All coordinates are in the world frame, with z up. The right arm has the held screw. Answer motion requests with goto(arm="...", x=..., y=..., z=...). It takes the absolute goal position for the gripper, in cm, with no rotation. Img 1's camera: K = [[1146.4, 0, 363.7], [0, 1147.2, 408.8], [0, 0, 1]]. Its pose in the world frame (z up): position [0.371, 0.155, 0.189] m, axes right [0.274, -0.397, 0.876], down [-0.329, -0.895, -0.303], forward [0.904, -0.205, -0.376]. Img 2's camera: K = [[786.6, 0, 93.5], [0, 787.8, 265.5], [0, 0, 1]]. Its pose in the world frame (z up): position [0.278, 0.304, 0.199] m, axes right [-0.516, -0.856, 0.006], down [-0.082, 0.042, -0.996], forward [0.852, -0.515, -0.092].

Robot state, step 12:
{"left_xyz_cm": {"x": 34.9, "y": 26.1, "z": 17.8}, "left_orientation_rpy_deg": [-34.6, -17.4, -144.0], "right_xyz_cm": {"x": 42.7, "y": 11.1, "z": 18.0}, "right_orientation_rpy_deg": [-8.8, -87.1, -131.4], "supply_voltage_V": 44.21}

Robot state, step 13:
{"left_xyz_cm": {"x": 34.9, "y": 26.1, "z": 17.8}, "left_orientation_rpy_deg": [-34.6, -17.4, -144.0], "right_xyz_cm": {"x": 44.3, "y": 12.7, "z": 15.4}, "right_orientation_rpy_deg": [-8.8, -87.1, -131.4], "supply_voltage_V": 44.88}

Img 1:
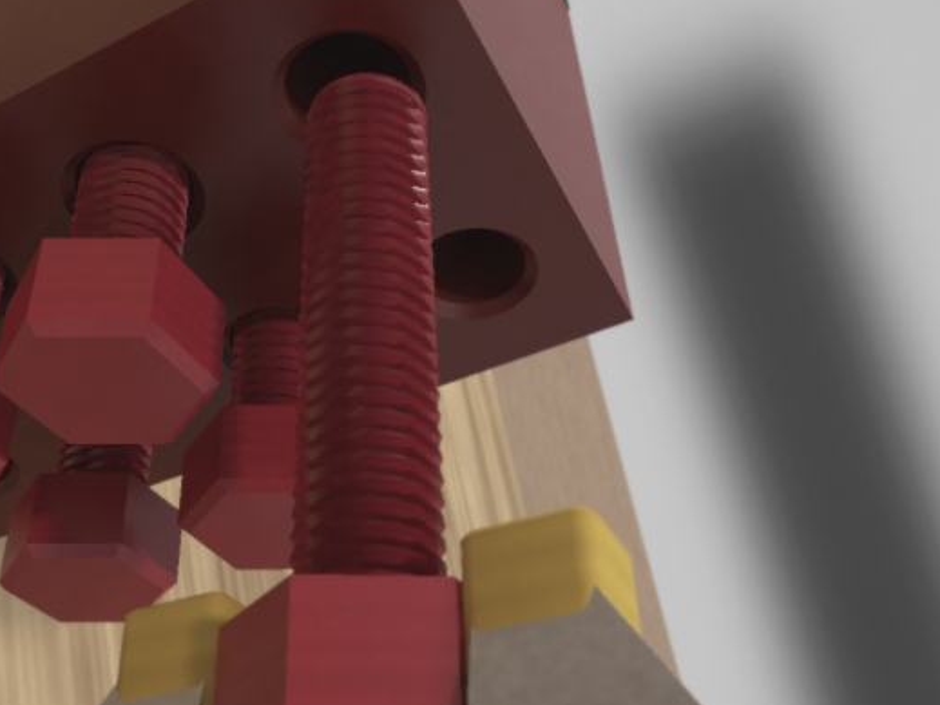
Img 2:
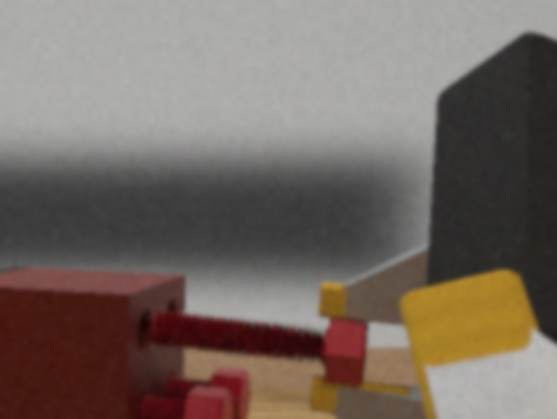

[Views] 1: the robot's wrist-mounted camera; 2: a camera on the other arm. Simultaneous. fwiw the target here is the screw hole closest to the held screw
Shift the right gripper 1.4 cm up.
goto(arm="right", x=44.3, y=12.7, z=16.8)
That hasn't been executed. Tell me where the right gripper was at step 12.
{"x": 42.7, "y": 11.1, "z": 18.0}
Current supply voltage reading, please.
44.88 V
